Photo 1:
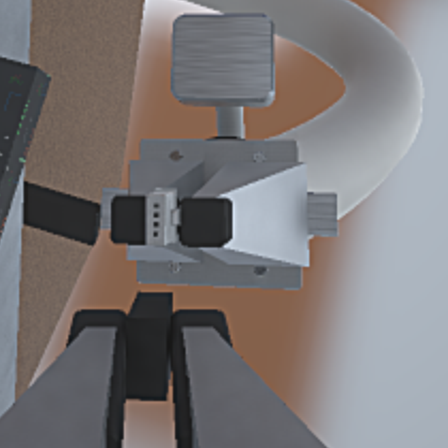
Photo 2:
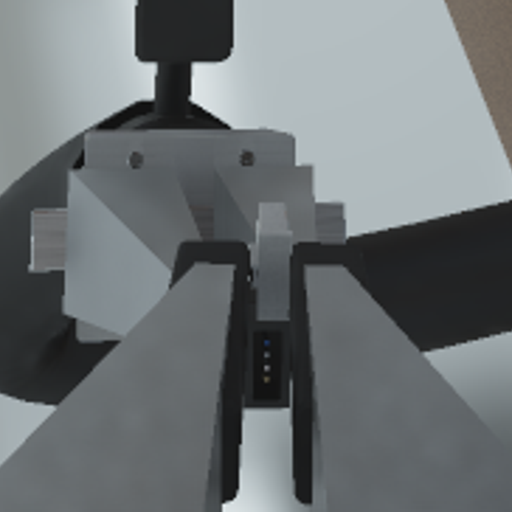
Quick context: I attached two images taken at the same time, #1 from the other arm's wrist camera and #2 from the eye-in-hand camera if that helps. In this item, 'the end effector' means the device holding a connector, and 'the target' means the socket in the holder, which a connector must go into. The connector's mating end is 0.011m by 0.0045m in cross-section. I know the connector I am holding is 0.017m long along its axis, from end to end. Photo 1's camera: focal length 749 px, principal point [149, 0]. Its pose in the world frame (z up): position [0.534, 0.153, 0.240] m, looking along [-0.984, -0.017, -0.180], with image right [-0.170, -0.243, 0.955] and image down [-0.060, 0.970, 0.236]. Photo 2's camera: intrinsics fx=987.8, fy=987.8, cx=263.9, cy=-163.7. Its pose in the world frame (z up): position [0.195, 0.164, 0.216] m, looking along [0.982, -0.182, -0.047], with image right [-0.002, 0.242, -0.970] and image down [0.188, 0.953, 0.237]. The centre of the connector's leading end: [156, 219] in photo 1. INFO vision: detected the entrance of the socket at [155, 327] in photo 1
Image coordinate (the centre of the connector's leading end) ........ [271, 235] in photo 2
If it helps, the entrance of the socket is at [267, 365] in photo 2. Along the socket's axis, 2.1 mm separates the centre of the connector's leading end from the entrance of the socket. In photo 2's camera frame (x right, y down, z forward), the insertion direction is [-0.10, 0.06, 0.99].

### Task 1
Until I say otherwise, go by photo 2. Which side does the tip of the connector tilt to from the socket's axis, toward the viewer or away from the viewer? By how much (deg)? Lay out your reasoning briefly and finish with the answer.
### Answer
Tip at [271, 235]
10 mm back along its center line: [273, 259]
If it were straight, that would be at [278, 257]
The difference has a component of 0.4 px away from the viewer
At about 6.54 px/mm, that's 0.4 / 6.54 = 0.1 mm
Its back end leans asin(0.1 / 10) = 1° that way, so its tip points toward the viewer
=> toward, 1 degree
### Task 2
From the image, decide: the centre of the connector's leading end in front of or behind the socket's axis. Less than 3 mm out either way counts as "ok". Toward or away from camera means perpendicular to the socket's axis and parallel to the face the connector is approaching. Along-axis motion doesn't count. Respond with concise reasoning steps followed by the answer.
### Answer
Photo 2: tip at [271, 235], socket at [267, 365]
Photo 1: tip at [156, 219], socket at [155, 327]
Let g be the gap along the axis, d the offset away from photo 2's camera, and s the offset to the right in photo 2
s ≈ 5.9 mm
In photo 2 it looks -18.2 mm out along the axis: 0.43 g + 0.9 d - 0.03 s = -18.2
In photo 1 it looks 20.8 mm out along the axis: 0.23 g - 0.97 d = 20.8
Solving: g = 2.0 mm, d = -21.0 mm
=> in front
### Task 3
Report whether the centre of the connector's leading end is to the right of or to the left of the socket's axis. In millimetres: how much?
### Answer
right, 5.9 mm
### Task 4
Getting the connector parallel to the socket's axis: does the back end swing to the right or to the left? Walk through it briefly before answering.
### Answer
Tip at [271, 235]
10 mm back along its center line: [273, 259]
If it were straight, that would be at [278, 257]
The difference has a component of 5.1 px to the left
At about 6.48 px/mm, that's 5.1 / 6.48 = 0.8 mm
Its back end leans asin(0.8 / 10) = 5° that way, so its tip points to the right
=> right
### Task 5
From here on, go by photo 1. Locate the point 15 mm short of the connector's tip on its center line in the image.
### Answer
[164, 215]
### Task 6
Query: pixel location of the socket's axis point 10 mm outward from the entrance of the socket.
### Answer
[157, 316]
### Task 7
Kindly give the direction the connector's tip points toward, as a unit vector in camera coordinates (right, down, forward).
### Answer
[-0.15, -0.21, -0.97]
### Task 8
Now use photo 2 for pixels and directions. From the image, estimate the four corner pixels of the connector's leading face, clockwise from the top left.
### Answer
[258, 201], [285, 202], [284, 269], [257, 269]
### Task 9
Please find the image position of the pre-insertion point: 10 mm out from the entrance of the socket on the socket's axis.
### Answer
[273, 395]
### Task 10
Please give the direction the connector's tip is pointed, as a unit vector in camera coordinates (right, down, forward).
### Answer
[-0.02, 0.04, 1.00]
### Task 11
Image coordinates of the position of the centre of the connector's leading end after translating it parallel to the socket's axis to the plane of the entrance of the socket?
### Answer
[270, 231]
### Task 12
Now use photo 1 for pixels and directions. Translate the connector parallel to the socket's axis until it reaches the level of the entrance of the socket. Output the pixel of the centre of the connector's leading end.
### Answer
[155, 220]
